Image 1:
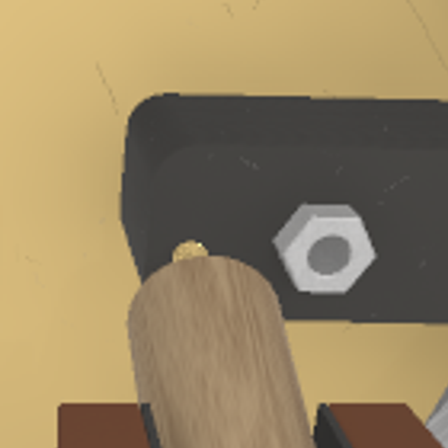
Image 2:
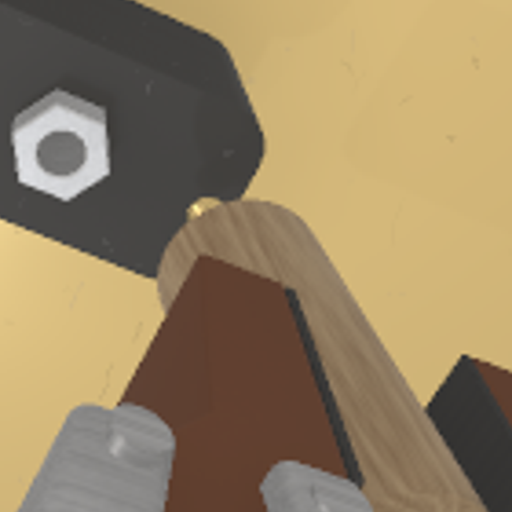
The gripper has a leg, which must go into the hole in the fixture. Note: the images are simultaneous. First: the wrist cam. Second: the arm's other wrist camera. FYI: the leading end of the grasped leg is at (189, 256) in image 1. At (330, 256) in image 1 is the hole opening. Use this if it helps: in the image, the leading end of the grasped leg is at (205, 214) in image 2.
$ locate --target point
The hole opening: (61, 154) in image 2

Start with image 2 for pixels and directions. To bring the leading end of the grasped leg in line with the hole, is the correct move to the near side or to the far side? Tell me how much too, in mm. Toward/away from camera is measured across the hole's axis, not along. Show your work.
Image 2: tip at (205, 214), hole at (61, 154)
Image 1: tip at (189, 256), hole at (330, 256)
Let g be the gap along the axis, d the offset away from image 2's camera, and s the offset to the right in image 2
s ≈ 20.4 mm
In image 2 it looks 8.6 mm out along the axis: 0.4 g + 0.9 d - 0.15 s = 8.6
In image 1 it looks -13.6 mm out along the axis: 0.5 g - 0.85 d - 0.16 s = -13.6
Solving: g = 0.8 mm, d = 12.6 mm
Answer: 12.6 mm to the near side
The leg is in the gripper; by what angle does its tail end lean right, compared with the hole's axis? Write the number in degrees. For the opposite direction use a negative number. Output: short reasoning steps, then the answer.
Tip at (205, 214)
10 mm back along its center line: (221, 242)
If it were straight, that would be at (213, 245)
The difference has a component of 8.0 px right
At about 7.0 px/mm, that's 8.0 / 7.0 = 1.1 mm
Its tail end leans asin(1.1 / 10) = 6° that way, so its tip points left
Answer: 6
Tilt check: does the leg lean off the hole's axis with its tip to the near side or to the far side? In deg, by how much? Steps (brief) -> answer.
Tip at (205, 214)
10 mm back along its center line: (221, 242)
If it were straight, that would be at (213, 245)
The difference has a component of 2.1 px to the near side
At about 6.1 px/mm, that's 2.1 / 6.1 = 0.3 mm
Its tail end leans asin(0.3 / 10) = 2° that way, so its tip points to the far side
Answer: 2 degrees to the far side
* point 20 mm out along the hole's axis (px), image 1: (372, 308)
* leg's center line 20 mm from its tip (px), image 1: (202, 319)
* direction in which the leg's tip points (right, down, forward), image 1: [0.08, -0.50, 0.86]
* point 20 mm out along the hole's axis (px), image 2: (60, 215)
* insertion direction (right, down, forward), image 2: [0.00, -0.43, 0.90]
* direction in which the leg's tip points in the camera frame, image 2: [-0.11, -0.38, 0.92]
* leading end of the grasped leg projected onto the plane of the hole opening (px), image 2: (205, 212)
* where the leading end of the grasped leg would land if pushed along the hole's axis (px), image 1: (189, 255)
